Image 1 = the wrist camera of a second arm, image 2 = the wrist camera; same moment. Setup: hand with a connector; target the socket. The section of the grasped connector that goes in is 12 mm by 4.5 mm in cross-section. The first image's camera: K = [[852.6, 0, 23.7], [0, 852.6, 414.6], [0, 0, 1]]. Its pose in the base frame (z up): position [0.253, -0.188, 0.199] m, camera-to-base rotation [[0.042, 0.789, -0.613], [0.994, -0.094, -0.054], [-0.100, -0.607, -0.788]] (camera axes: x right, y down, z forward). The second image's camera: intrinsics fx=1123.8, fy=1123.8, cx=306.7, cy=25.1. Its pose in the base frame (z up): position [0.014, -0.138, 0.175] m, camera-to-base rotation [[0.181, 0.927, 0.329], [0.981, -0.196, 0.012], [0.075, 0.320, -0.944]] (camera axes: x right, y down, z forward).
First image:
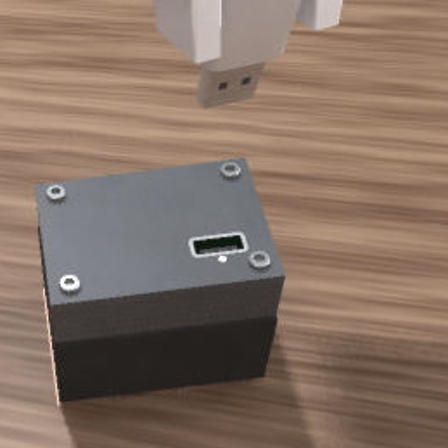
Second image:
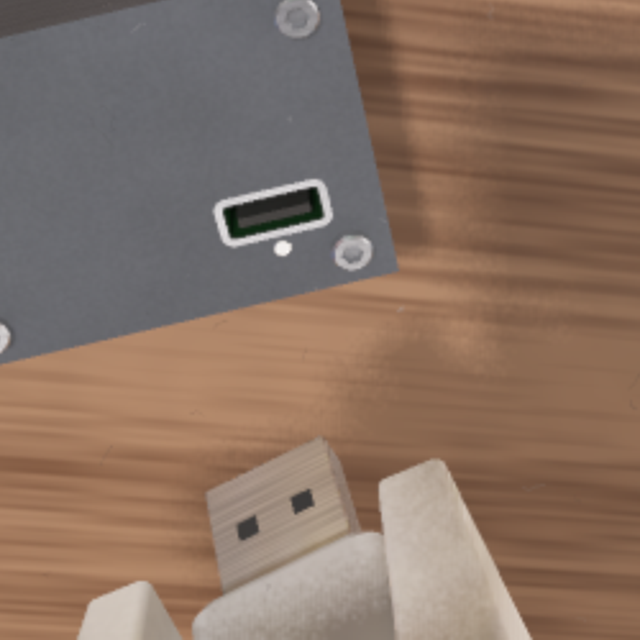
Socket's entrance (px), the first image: x=218, y=244
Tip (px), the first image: x=224, y=97
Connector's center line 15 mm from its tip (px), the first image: x=241, y=39
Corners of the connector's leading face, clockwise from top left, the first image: x=194, y=95, x=244, y=84, x=253, y=98, x=202, y=109
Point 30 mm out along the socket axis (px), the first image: x=230, y=152
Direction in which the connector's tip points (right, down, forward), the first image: [-0.02, 0.45, 0.89]
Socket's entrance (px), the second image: x=273, y=213
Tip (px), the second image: x=272, y=475
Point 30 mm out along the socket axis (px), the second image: x=291, y=368
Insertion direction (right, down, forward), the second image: [-0.09, -0.39, 0.92]
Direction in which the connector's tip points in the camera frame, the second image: [-0.22, -0.47, 0.85]
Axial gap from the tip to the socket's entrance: 44.8 mm
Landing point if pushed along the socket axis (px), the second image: x=250, y=212
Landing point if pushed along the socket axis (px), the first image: x=206, y=243

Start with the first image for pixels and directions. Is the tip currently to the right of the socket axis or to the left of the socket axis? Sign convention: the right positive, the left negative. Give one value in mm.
-2.9

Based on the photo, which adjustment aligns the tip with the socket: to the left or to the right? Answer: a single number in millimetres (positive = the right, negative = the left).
2.9

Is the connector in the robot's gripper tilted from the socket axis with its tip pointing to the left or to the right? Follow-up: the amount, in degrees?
Left, 8°

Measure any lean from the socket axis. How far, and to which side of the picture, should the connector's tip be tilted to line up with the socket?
8° to the right

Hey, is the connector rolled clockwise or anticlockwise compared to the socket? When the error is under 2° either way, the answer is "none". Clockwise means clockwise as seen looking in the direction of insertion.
Anticlockwise

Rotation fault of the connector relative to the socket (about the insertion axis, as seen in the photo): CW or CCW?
CCW

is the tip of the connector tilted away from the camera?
yes

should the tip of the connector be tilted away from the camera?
no

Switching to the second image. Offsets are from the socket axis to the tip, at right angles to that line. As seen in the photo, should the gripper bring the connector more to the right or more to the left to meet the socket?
It should bring it more to the right.

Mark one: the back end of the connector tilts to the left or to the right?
right
